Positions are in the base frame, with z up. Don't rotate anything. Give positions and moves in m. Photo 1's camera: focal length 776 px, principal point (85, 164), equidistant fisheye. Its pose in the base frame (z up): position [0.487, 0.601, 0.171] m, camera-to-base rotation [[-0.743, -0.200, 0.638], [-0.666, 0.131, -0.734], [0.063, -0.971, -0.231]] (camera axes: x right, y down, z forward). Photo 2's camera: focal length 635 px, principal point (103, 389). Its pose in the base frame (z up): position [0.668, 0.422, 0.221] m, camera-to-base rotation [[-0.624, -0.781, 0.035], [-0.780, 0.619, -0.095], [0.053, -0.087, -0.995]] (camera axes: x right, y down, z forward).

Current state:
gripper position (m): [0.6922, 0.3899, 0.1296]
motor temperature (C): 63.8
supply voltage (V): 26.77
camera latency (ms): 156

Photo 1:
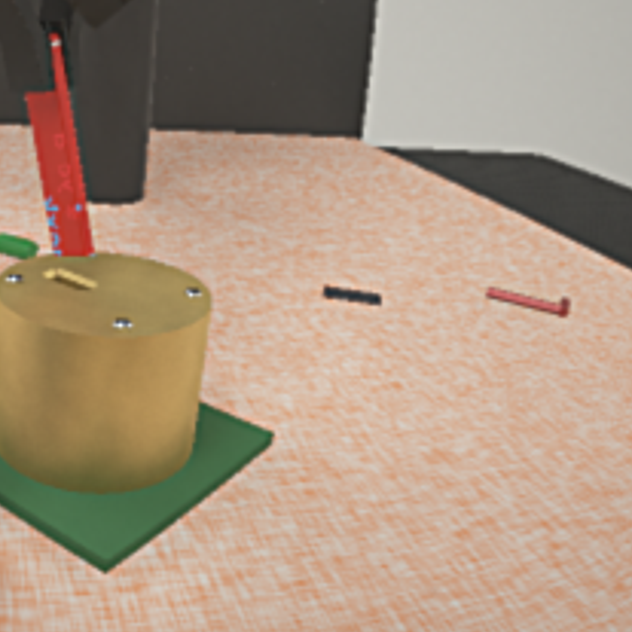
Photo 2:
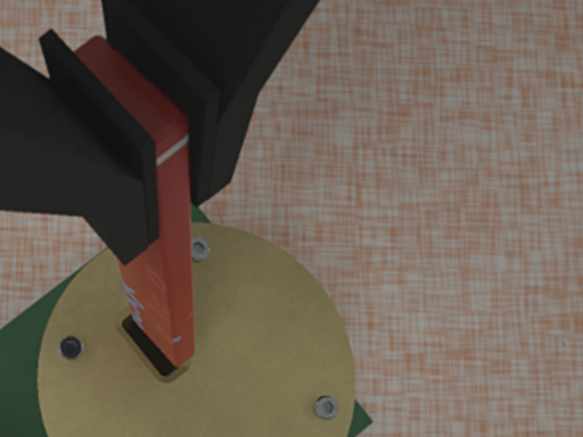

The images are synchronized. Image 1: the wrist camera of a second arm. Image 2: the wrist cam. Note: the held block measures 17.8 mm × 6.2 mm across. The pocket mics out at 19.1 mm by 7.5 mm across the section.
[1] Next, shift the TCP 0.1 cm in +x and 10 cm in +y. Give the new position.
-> [0.6932, 0.4899, 0.1296]
